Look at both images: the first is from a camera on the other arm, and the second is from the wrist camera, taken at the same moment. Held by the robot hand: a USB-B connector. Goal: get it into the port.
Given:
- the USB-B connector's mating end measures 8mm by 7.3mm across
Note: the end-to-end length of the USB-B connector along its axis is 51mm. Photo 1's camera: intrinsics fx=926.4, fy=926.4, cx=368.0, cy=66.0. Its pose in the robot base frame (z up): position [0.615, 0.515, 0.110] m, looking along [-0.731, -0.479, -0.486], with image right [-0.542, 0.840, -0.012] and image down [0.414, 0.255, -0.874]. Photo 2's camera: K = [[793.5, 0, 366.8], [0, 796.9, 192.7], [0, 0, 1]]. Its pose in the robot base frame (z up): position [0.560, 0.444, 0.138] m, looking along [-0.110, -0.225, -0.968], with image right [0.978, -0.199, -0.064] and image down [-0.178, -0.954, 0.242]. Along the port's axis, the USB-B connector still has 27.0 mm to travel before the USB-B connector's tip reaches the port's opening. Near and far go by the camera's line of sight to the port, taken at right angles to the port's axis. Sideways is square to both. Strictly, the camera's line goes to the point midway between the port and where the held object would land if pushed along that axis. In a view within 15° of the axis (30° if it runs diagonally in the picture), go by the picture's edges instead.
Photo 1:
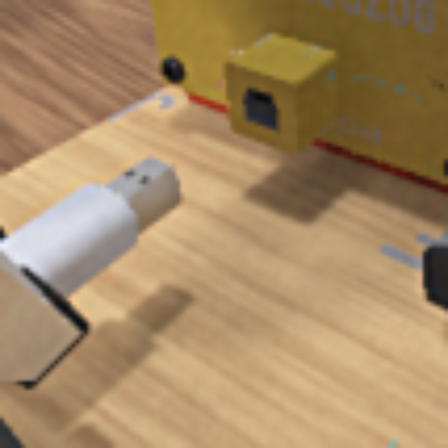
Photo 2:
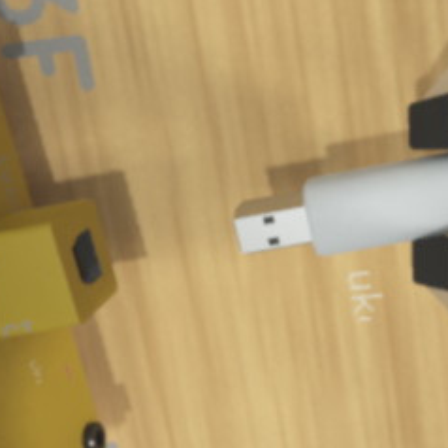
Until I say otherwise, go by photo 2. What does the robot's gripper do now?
It's lined up and straight, so push it straight in.
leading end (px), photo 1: [163, 177]
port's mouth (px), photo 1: [260, 108]
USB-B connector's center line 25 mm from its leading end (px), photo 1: [49, 258]
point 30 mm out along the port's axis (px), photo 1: [151, 186]
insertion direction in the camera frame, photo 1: [0.54, -0.41, 0.73]
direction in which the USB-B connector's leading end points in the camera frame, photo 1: [0.54, -0.41, 0.73]
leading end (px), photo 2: [241, 230]
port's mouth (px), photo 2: [86, 258]
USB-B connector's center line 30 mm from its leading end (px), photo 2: [422, 197]
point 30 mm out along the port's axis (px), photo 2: [259, 227]
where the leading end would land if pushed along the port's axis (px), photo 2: [86, 258]
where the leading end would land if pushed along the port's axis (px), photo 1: [261, 108]
